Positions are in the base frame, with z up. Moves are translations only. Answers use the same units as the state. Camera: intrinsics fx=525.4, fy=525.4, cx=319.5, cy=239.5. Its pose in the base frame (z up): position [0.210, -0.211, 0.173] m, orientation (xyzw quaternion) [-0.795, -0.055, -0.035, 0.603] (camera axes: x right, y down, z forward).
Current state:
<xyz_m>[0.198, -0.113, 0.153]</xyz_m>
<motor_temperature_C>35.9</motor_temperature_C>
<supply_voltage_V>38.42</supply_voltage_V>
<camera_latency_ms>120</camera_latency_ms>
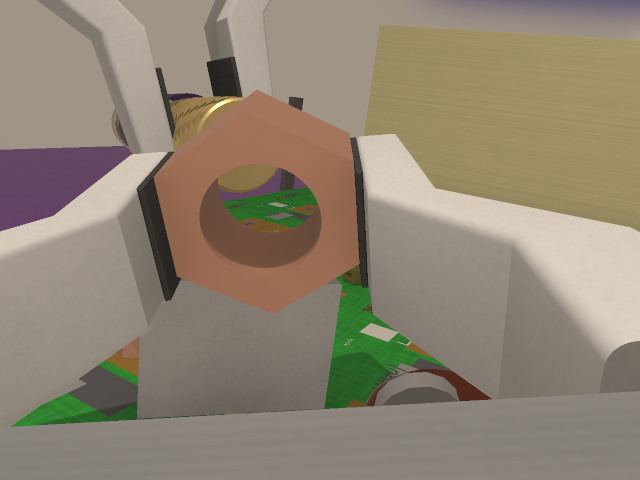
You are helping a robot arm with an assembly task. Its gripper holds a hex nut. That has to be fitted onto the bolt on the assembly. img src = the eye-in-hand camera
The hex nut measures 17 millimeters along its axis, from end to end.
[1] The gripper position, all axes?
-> [0.198, -0.113, 0.153]
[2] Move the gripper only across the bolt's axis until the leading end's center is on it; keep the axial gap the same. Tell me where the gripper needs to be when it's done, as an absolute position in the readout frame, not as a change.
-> [0.195, -0.114, 0.160]
